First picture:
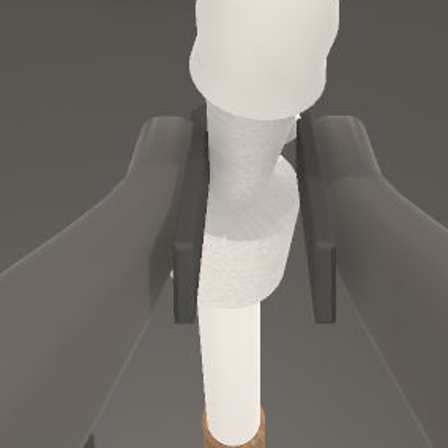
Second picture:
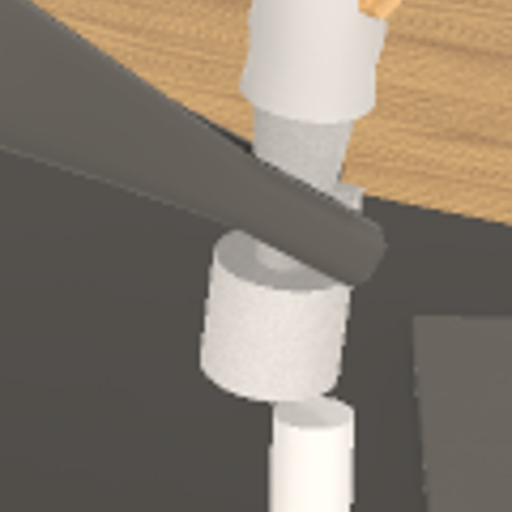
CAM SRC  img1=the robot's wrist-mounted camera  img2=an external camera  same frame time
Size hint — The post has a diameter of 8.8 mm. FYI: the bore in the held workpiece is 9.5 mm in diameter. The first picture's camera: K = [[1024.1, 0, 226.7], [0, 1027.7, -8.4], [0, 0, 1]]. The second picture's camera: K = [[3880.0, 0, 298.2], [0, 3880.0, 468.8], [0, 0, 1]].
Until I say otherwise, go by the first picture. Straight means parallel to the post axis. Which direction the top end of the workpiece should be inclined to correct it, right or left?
It should be inclined to the left.

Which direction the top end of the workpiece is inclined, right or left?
It is inclined to the right.

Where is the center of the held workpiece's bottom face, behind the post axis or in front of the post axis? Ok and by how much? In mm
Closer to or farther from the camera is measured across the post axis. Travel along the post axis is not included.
5.6 mm in front

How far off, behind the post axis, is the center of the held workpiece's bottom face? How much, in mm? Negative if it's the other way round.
-5.6

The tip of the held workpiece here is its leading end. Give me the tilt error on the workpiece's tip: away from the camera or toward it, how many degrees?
Toward the camera, 2.2°

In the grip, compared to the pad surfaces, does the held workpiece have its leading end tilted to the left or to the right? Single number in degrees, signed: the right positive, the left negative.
-7.2
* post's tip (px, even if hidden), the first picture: (226, 244)
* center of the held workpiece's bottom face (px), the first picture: (225, 256)
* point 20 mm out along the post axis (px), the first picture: (222, 148)
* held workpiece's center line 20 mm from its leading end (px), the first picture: (243, 149)
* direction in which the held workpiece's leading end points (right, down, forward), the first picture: [-0.10, 0.76, 0.65]
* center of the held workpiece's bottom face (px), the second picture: (268, 369)
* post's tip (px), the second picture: (313, 412)
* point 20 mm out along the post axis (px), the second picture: (319, 239)
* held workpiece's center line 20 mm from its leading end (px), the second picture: (292, 201)
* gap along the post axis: 6.0 mm
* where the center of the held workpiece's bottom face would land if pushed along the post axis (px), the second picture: (267, 421)
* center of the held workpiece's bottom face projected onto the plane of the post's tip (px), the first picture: (226, 283)
